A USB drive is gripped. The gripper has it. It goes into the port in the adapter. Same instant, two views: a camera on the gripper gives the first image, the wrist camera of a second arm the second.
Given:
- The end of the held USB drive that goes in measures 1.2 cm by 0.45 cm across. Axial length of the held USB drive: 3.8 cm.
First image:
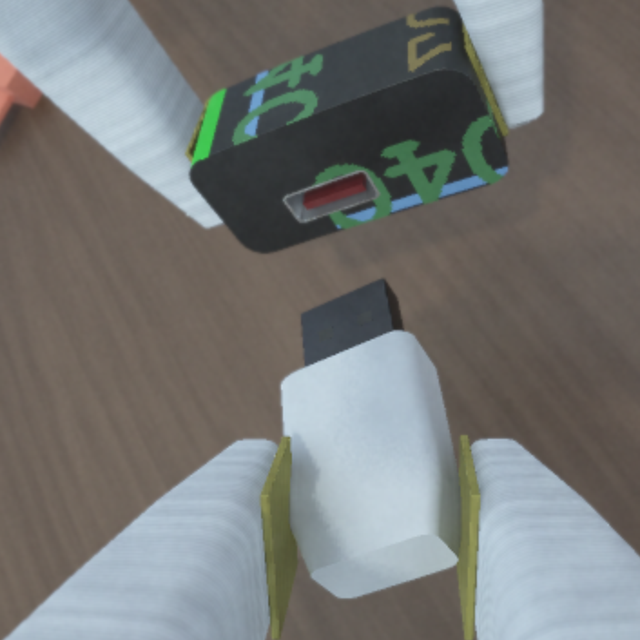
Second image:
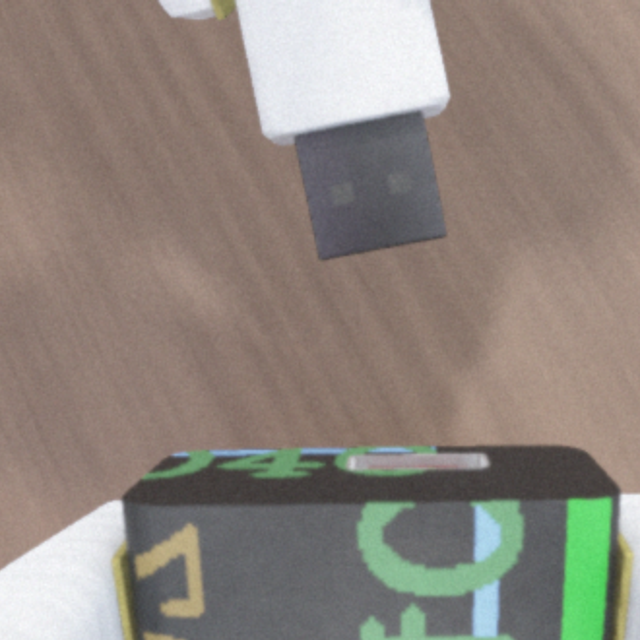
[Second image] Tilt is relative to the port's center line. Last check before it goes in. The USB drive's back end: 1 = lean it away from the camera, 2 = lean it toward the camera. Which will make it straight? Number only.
1
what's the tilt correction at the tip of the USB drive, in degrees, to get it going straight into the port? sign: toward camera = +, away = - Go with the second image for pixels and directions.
+2°
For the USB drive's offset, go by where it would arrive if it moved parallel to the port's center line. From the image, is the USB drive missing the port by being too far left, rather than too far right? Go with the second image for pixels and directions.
Yes
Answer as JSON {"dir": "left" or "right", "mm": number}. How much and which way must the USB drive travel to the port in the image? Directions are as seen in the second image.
{"dir": "right", "mm": 3}
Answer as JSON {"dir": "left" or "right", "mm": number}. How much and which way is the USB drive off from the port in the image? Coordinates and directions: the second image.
{"dir": "left", "mm": 3}
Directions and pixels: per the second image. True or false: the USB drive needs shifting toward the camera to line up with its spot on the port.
True
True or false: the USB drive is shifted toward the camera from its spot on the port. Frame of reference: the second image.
False
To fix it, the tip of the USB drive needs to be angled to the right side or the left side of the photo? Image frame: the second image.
It needs to be angled to the left side.
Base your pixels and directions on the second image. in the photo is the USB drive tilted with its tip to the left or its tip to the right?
right
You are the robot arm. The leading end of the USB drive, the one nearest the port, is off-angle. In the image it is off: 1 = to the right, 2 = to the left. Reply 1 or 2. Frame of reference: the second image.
1
